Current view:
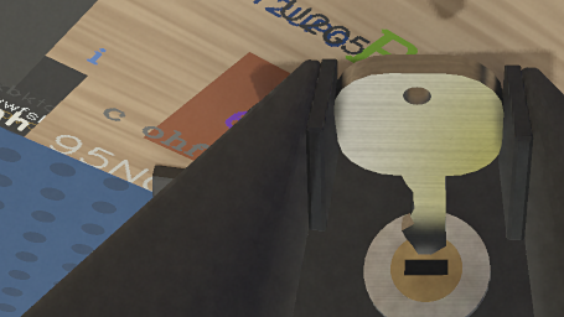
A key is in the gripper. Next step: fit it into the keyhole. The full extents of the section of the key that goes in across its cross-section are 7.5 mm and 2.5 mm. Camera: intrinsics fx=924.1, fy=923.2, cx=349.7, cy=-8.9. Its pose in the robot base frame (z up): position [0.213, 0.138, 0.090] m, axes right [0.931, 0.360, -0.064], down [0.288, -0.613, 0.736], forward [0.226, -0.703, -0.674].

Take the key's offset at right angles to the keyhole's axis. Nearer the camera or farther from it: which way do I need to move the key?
Farther from it.
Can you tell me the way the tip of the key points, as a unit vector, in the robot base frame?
[0.44, -0.90, 0.05]
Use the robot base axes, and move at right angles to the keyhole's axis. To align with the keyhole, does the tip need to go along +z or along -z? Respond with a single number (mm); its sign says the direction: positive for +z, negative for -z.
-2.2
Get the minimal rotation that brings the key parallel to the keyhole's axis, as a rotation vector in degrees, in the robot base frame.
[3, 2, 4]
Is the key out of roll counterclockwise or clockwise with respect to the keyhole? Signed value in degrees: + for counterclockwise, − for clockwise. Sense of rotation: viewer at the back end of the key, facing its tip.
0
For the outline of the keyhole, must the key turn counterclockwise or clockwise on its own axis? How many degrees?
0 degrees
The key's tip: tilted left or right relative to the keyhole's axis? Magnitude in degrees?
5 degrees left
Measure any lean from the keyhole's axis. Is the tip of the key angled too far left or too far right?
Too far left
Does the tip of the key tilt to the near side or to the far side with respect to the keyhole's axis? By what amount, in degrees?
2 degrees to the near side
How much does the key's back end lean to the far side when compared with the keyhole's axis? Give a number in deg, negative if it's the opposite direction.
2
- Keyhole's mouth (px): [426, 267]
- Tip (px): [424, 248]
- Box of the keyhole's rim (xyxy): [404, 259, 448, 275]
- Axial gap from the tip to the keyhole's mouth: 11.8 mm
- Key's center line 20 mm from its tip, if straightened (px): [412, 189]
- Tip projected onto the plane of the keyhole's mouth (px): [431, 278]
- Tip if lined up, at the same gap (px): [419, 236]
